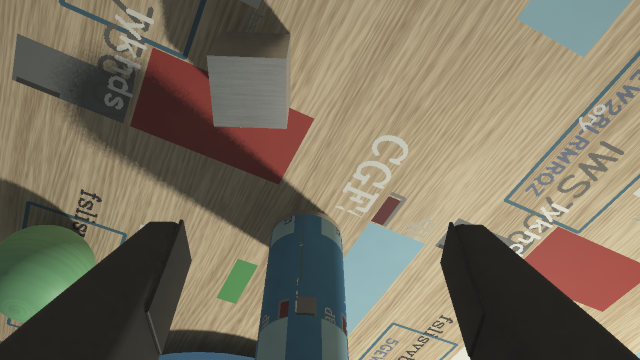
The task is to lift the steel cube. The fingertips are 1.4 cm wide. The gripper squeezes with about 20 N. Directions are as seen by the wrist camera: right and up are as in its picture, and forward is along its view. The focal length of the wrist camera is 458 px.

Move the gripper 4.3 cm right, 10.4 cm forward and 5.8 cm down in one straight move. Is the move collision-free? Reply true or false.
true

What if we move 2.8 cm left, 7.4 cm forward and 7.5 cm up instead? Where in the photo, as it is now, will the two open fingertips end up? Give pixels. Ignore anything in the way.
(170, 35) and (326, 36)

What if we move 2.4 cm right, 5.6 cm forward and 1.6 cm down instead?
(296, 262) and (468, 264)
